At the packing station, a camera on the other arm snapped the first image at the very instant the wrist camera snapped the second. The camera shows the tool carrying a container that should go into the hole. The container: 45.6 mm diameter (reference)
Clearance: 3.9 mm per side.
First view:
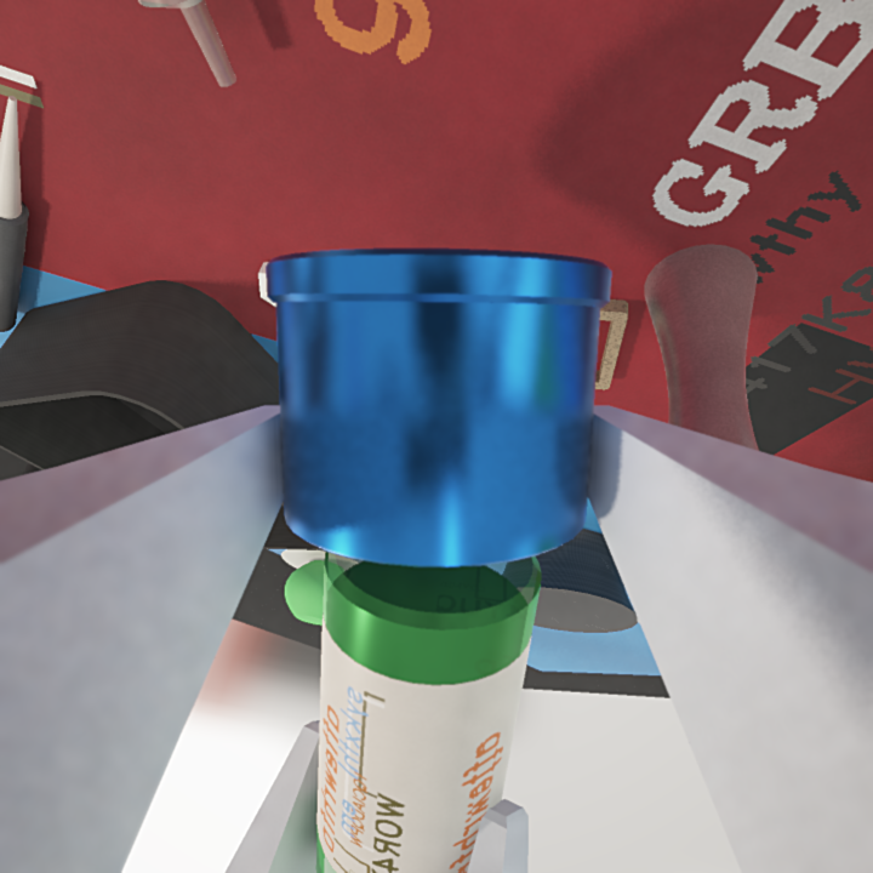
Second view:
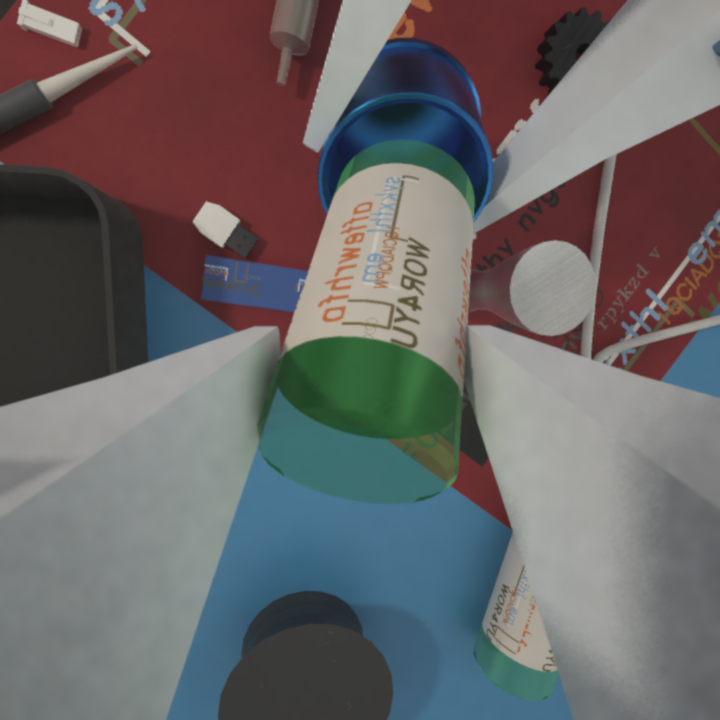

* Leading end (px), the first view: (434, 550)
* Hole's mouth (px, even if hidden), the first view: (435, 506)
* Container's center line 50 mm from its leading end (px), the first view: (416, 729)
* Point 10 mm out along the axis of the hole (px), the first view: (435, 551)
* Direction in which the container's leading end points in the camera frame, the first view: [0.09, -0.93, -0.35]
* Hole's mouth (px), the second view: (404, 186)
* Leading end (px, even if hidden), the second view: (404, 201)
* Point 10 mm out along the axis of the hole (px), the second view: (405, 201)
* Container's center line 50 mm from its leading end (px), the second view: (382, 313)
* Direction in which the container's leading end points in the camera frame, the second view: [0.17, -0.80, 0.57]
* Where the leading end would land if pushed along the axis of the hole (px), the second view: (403, 186)
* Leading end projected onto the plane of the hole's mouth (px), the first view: (435, 506)
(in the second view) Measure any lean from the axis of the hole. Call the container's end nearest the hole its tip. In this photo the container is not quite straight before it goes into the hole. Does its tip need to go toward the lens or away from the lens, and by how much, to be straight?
Away from the lens, 4°
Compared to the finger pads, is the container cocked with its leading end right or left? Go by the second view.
Right
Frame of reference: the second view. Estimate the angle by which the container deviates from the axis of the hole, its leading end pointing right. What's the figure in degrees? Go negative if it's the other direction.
9
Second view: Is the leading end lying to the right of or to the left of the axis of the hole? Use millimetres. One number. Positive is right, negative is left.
-0.1
